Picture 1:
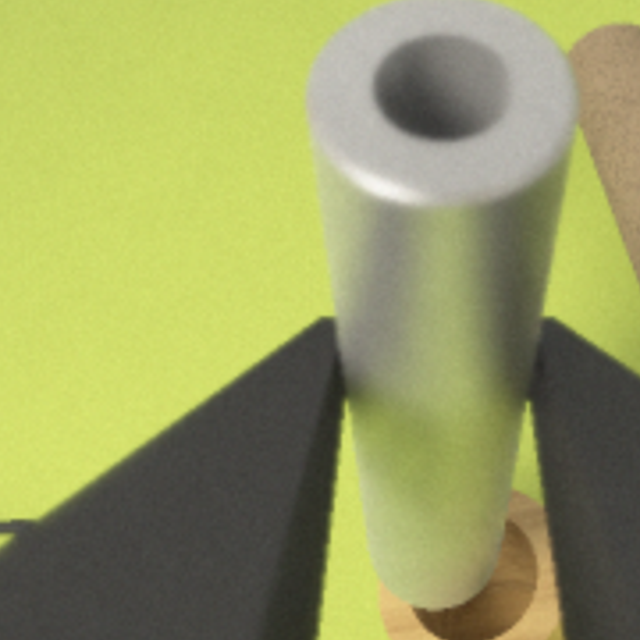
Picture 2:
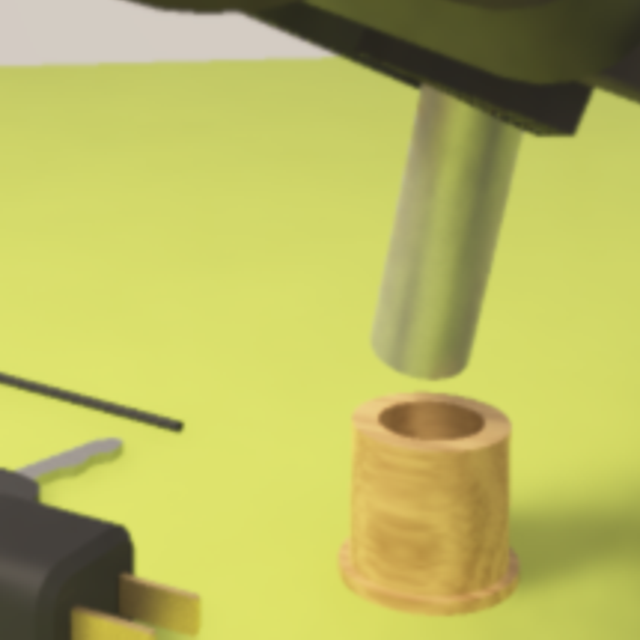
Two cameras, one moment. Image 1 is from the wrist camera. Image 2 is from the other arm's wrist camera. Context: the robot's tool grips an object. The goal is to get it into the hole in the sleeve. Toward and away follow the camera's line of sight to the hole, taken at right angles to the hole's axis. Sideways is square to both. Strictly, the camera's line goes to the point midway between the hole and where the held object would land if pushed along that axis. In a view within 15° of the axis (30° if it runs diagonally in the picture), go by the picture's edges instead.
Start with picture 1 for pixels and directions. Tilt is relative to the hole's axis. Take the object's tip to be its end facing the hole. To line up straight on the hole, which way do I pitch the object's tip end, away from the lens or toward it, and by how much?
Toward the lens, 19°
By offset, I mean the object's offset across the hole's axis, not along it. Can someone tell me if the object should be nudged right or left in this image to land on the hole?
It should be nudged right.
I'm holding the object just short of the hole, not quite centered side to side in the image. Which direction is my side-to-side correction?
Rightward.
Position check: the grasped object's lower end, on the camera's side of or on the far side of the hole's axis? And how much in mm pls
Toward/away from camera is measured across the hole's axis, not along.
camera's side, 0.1 mm
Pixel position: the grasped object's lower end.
(434, 536)
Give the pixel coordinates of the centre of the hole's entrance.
(472, 575)
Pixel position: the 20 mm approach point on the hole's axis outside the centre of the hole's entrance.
(436, 501)
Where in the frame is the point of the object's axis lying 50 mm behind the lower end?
(437, 382)
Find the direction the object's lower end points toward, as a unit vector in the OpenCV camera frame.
[0.00, 0.65, 0.76]
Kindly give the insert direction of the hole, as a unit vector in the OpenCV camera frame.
[0.27, 0.78, 0.57]
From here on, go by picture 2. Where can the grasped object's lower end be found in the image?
(420, 347)
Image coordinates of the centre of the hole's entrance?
(431, 420)
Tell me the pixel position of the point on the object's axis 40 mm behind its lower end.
(461, 155)
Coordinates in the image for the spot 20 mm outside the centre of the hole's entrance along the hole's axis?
(433, 311)
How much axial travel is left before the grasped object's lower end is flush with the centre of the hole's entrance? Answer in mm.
13.4 mm
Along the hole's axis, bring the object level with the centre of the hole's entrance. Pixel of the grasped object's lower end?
(418, 420)
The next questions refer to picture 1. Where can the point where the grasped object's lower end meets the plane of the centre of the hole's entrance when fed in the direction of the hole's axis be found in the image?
(459, 584)
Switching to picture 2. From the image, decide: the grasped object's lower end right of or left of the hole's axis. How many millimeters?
left, 2.3 mm
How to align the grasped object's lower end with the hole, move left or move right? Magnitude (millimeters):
right, 2.3 mm
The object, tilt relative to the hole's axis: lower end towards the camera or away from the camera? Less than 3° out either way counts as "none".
away
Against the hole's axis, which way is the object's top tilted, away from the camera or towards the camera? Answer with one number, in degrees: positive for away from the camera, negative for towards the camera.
-18
